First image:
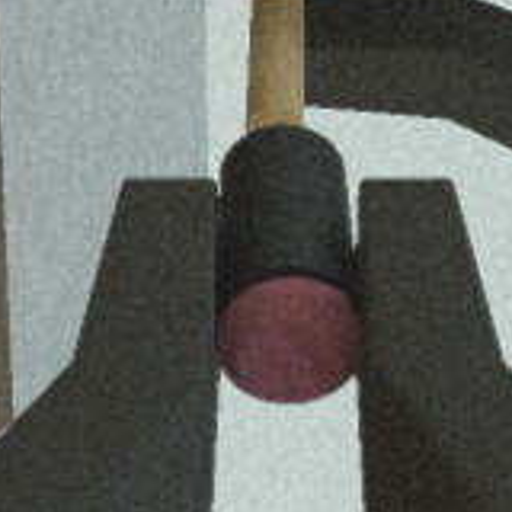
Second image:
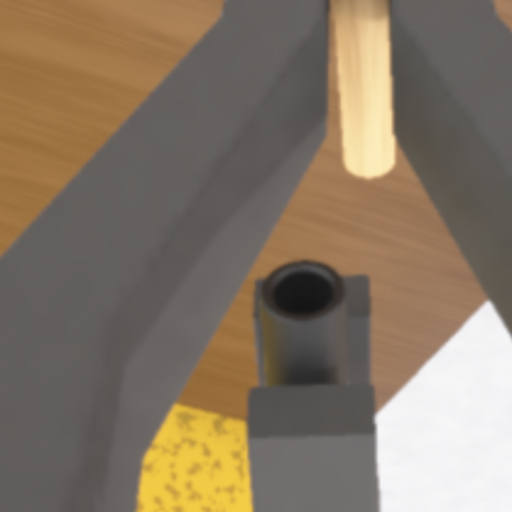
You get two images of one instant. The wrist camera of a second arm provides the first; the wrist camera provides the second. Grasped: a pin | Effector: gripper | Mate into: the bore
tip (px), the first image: (274, 133)
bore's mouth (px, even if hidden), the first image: (282, 176)
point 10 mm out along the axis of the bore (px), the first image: (280, 125)
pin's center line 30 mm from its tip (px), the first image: (277, 8)
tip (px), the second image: (369, 159)
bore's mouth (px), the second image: (303, 289)
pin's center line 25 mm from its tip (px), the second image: (362, 16)
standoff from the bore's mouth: 24.8 mm
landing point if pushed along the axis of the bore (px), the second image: (370, 285)
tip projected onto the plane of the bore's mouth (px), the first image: (279, 255)
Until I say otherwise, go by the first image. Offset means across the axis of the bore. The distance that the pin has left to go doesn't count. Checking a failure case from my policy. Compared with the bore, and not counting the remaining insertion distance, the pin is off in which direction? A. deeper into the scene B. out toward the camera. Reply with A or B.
A
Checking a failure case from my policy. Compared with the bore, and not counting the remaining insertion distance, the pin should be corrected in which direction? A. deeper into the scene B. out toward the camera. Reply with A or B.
B
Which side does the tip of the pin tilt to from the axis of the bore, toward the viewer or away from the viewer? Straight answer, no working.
away
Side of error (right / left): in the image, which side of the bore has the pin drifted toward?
Left
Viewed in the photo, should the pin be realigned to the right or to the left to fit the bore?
Right
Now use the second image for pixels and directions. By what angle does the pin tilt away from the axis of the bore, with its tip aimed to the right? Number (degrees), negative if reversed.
2
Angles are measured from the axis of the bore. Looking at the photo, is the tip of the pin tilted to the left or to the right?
To the right.
